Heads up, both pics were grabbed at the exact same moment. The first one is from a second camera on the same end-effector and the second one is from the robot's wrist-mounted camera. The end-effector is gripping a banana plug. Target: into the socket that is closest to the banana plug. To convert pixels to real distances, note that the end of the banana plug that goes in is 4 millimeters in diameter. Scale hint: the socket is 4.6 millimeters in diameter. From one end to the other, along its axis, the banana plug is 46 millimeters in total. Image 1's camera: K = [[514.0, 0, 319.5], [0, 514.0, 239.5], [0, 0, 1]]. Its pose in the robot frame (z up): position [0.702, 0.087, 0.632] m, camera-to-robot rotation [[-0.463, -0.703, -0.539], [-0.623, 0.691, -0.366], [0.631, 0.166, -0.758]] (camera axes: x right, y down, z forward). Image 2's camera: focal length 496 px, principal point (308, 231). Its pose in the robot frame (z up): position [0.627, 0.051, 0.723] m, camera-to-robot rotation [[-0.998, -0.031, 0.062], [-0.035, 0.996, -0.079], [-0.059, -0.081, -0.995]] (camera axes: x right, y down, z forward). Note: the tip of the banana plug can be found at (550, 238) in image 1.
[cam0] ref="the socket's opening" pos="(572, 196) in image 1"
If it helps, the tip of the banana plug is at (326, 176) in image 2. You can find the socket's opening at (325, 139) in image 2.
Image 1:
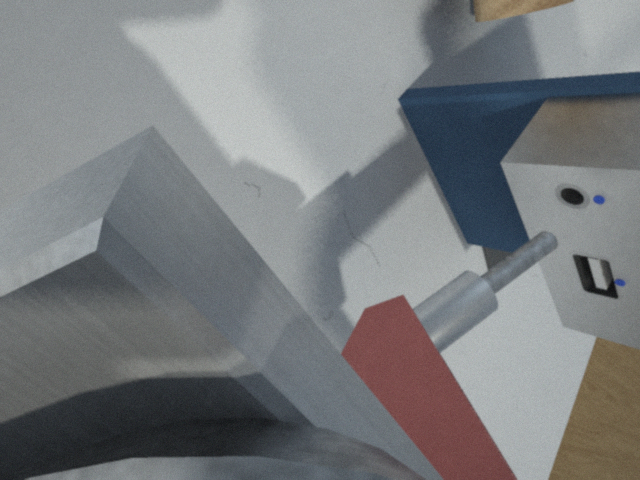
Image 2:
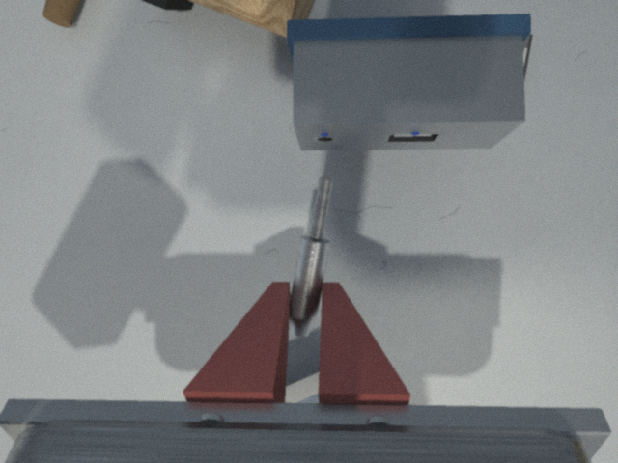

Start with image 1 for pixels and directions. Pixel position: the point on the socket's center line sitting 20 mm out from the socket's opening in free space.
(523, 272)
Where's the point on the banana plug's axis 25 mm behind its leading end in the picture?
(449, 313)
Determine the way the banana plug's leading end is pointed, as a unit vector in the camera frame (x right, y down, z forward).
[0.82, -0.52, 0.25]
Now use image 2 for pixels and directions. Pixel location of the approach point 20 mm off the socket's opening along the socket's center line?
(325, 209)
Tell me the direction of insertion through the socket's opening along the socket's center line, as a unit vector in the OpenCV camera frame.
[0.00, -1.00, 0.08]
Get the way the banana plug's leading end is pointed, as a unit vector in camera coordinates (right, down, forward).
[0.17, -0.97, -0.17]
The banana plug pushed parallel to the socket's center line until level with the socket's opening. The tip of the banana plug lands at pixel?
(326, 138)
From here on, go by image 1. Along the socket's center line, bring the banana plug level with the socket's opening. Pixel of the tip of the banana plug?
(576, 198)
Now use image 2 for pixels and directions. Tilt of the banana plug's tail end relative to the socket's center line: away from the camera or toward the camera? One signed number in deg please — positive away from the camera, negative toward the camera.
14
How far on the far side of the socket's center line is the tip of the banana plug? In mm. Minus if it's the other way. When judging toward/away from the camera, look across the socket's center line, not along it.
-0.7
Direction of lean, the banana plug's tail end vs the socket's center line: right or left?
Left
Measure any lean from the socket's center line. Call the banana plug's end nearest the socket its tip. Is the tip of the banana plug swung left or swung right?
It's swung right.
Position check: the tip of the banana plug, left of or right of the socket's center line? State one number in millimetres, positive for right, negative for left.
0.4
